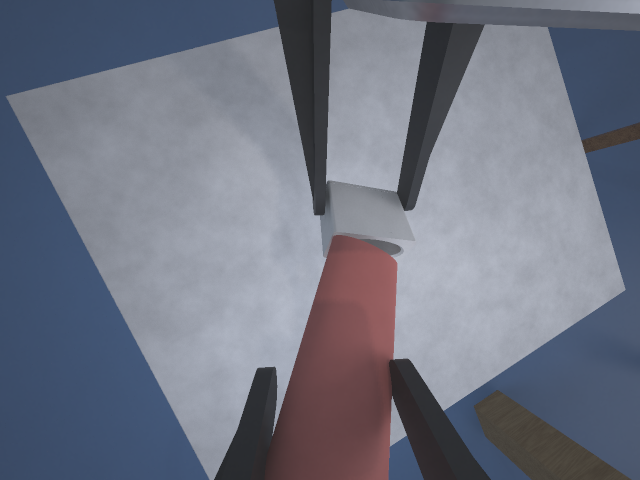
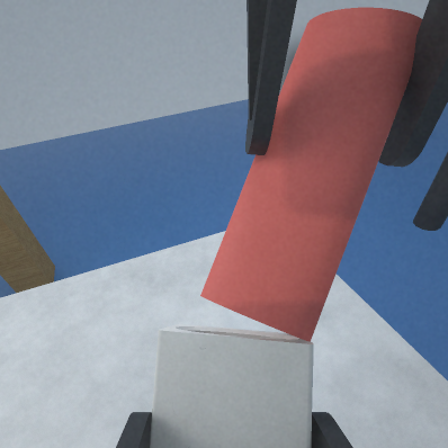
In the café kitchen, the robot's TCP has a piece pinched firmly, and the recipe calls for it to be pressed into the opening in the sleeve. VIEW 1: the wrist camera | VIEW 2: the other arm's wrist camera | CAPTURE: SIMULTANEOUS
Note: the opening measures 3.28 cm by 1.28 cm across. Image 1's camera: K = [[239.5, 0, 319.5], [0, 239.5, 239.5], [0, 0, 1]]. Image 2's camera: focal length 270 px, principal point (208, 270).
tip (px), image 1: (365, 251)
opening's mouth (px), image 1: (368, 249)
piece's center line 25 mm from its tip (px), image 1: (356, 303)
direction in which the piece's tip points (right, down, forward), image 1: [0.25, -0.71, 0.66]
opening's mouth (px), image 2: (235, 332)
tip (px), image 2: (251, 317)
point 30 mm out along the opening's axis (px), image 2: (240, 228)
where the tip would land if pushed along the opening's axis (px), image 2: (250, 336)
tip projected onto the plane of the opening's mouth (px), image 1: (363, 242)

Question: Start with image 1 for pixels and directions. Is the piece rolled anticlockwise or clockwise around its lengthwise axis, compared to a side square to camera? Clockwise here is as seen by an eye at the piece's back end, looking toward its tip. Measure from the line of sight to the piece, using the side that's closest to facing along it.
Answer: clockwise

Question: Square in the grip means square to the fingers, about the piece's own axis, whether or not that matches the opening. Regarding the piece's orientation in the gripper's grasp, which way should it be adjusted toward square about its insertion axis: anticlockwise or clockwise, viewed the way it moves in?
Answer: Anticlockwise

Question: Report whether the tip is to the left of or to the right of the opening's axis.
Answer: left

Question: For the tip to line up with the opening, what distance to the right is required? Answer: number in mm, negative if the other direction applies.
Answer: 1.7

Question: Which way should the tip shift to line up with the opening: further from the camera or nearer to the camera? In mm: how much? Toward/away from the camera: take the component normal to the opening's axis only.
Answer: 6.1 mm further

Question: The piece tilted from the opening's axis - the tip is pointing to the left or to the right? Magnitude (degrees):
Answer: 16° right

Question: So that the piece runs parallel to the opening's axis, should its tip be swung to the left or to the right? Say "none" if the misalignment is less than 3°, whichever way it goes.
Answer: left

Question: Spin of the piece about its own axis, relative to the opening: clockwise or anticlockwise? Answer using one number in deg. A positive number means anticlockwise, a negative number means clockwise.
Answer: -7

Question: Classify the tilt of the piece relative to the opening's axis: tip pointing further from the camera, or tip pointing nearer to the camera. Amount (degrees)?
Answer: 9° further

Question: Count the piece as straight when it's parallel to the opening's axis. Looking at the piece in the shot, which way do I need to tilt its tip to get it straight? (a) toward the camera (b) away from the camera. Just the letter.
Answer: a

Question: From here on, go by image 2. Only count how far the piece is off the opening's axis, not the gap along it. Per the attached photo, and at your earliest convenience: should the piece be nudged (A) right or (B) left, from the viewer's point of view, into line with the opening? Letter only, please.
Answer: B
